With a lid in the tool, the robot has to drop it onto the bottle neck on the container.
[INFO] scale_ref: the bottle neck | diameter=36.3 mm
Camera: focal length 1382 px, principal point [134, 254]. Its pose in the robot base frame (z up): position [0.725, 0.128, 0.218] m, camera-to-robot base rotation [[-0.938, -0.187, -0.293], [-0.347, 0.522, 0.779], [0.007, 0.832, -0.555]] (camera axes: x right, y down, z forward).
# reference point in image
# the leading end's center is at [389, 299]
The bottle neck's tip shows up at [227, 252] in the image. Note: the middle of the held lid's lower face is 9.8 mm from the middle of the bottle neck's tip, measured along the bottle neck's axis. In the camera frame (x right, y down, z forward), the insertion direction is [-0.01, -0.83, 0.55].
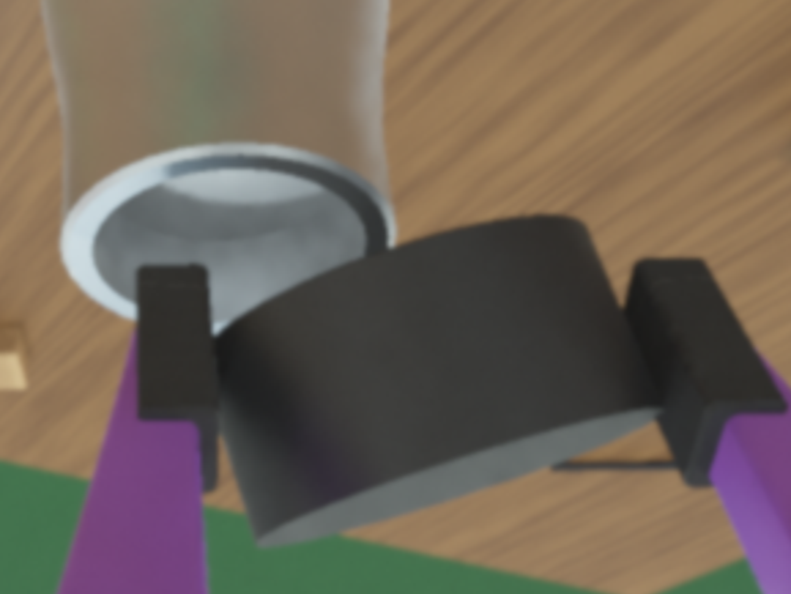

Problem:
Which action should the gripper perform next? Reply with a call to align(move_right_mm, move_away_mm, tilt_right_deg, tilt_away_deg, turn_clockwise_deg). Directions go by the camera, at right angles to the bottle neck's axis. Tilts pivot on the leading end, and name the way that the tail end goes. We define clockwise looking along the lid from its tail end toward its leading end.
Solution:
align(-16.3, 3.3, -14, -17, 0)
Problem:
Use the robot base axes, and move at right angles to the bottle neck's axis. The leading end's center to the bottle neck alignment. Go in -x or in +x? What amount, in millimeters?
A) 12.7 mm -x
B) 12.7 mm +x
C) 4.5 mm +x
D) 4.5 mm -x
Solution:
B
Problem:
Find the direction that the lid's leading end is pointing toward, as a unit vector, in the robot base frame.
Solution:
[0.35, -0.14, -0.93]
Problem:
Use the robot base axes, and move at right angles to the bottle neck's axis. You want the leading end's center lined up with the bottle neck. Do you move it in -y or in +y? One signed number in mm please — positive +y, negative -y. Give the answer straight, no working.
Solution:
+10.8
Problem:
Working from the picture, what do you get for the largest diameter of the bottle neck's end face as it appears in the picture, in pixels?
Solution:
321
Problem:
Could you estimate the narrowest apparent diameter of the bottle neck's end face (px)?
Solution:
178
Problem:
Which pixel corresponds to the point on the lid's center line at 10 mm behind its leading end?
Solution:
[423, 392]
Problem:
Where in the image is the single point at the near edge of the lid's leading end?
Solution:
[413, 238]
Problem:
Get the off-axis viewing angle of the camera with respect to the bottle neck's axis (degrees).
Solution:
56
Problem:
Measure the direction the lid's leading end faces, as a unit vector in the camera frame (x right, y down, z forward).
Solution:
[-0.28, -0.91, 0.30]
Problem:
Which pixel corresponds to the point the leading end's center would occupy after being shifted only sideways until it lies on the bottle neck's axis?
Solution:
[232, 329]
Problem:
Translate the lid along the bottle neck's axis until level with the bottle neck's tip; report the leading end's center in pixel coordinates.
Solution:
[379, 221]
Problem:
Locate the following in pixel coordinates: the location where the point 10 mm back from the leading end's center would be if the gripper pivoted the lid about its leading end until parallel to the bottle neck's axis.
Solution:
[400, 387]
